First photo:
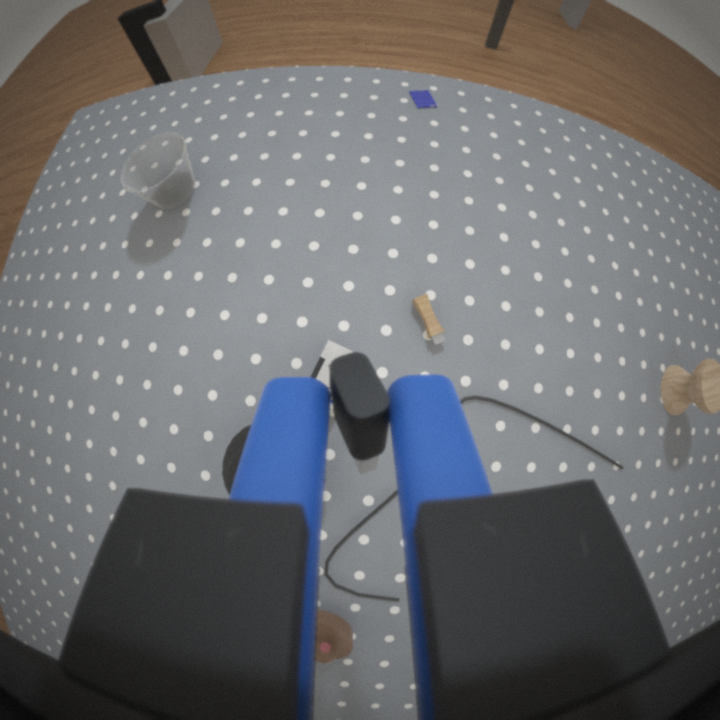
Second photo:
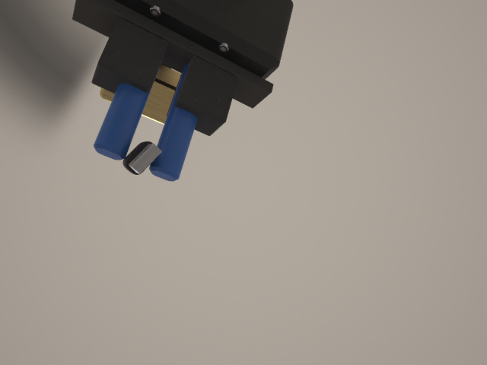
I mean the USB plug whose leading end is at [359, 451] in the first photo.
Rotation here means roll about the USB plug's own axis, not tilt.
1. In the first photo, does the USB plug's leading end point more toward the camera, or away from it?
away
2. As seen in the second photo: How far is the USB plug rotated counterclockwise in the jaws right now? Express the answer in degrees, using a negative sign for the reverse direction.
-22
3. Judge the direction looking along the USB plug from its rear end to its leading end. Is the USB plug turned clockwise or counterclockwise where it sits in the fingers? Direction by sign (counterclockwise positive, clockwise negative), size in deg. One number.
+22
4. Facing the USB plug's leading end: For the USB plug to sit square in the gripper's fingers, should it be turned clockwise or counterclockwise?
counterclockwise
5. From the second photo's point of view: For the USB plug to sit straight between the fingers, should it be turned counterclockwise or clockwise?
counterclockwise
